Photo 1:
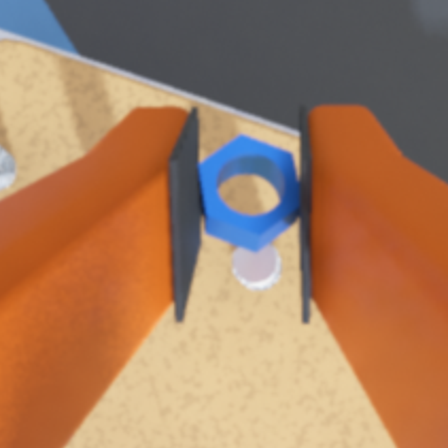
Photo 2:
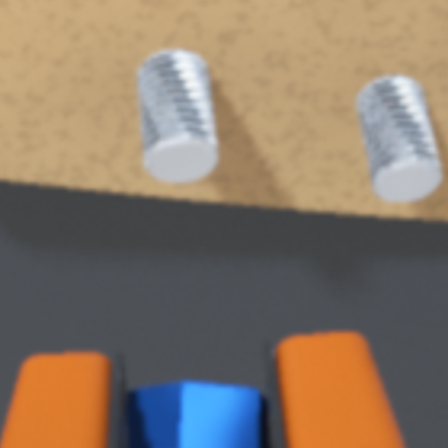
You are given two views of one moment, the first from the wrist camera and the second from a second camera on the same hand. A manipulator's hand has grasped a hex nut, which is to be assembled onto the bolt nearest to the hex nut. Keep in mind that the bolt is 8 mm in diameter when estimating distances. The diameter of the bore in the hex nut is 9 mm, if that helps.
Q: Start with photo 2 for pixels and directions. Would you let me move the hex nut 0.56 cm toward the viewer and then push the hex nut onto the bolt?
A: No. Tilt the hex nut's rear end 7.7° to the right and 14.7° toward the viewer, pivoting on its leading end. Then make that move, and guide it straight on.
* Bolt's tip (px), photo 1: (255, 261)
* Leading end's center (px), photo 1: (246, 204)
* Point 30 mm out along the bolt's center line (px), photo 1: (242, 239)
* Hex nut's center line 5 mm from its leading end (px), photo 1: (249, 189)
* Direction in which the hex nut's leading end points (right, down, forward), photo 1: [-0.11, 0.41, 0.91]
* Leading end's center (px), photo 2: (201, 395)
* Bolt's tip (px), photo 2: (181, 162)
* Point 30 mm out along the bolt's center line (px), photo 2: (205, 421)
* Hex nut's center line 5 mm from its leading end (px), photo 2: (199, 445)
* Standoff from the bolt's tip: 2.45 cm
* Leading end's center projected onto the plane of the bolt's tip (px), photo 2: (183, 192)
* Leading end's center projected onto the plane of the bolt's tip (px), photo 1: (256, 227)
